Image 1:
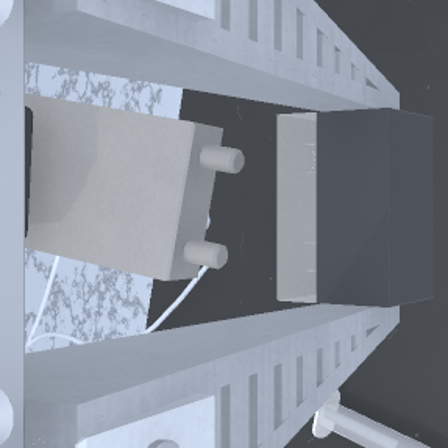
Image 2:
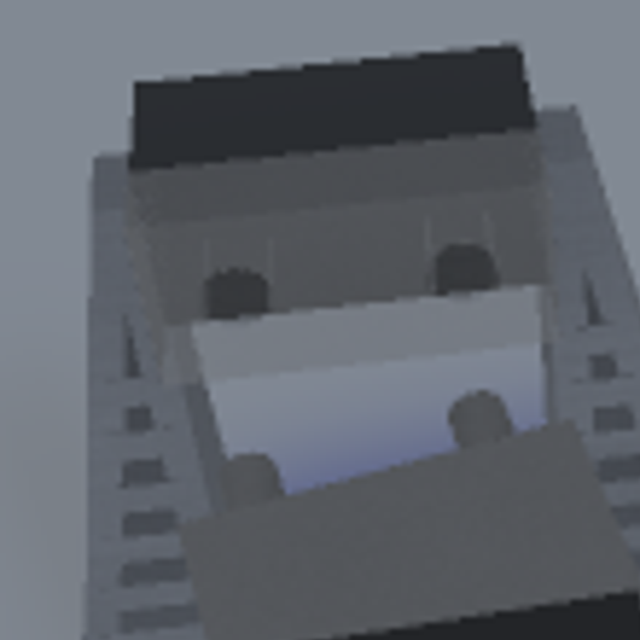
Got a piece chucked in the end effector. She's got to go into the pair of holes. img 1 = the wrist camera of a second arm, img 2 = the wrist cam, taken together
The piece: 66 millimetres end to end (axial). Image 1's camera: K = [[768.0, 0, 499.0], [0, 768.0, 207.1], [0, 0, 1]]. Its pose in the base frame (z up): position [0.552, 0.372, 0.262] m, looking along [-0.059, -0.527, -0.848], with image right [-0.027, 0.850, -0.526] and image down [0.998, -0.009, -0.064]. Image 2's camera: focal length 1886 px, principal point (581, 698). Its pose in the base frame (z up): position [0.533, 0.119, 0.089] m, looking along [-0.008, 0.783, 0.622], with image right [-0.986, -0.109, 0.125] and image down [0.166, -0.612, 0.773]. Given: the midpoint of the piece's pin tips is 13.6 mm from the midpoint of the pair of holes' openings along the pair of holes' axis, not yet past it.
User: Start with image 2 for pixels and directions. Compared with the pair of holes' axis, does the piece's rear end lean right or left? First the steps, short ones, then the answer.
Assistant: Tip at (360, 437)
10 mm back along its center line: (392, 530)
If it were straight, that would be at (366, 519)
The difference has a component of 24.7 px right
At about 13.25 px/mm, that's 24.7 / 13.25 = 1.9 mm
Its rear end leans asin(1.9 / 10) = 11° that way, so its tip points left
So: Right
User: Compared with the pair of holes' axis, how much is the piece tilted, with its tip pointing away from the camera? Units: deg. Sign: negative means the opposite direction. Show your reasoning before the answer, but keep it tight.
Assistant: Tip at (360, 437)
10 mm back along its center line: (392, 530)
If it were straight, that would be at (366, 519)
The difference has a component of 14.9 px farther from the camera
At about 10.11 px/mm, that's 14.9 / 10.11 = 1.5 mm
Its rear end leans asin(1.5 / 10) = 9° that way, so its tip points closer to the camera
So: -9
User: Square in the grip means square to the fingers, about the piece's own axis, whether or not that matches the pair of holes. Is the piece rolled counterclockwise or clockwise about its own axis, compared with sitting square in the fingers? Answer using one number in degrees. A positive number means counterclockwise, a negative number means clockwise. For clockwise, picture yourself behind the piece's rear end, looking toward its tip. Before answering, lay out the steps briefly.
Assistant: Across its tip, its midline runs from (217, 476) to (501, 400)
Square in the fingers, that would run from (217, 474) to (501, 401)
So it's rolled about 1° counterclockwise
So: +1
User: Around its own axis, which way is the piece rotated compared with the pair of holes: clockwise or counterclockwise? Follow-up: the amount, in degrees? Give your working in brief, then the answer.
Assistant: Across its tip, its midline runs from (217, 476) to (501, 400)
Matched to the pair of holes, that would run from (216, 472) to (502, 404)
So it's rolled about 2° counterclockwise
So: Counterclockwise, 2°
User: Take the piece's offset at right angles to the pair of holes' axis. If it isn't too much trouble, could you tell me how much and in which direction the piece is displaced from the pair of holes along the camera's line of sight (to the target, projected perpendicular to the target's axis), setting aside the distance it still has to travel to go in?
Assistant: 5.0 mm away from the camera
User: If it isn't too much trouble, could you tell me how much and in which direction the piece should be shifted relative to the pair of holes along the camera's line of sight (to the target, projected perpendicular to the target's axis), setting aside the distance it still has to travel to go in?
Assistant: 5.0 mm toward the camera
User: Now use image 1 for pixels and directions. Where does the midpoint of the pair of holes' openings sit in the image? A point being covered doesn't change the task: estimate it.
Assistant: (304, 207)
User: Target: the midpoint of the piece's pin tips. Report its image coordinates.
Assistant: (230, 209)
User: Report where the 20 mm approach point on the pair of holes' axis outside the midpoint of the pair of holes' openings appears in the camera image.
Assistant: (224, 207)
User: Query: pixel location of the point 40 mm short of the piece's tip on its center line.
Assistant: (62, 175)
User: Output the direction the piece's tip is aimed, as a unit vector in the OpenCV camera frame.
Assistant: [0.95, 0.18, -0.25]
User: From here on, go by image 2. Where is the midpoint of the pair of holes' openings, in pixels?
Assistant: (351, 287)
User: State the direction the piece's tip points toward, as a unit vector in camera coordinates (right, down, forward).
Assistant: [-0.30, -0.78, 0.55]
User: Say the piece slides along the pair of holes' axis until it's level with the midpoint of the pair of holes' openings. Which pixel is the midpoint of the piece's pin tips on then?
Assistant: (353, 338)
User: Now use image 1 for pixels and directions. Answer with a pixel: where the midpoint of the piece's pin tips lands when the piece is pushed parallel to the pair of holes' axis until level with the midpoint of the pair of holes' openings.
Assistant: (287, 209)
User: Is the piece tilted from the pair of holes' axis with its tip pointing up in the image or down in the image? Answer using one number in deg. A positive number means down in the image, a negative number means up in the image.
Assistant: +10
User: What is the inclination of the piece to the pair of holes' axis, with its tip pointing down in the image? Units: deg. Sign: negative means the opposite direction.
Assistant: +10
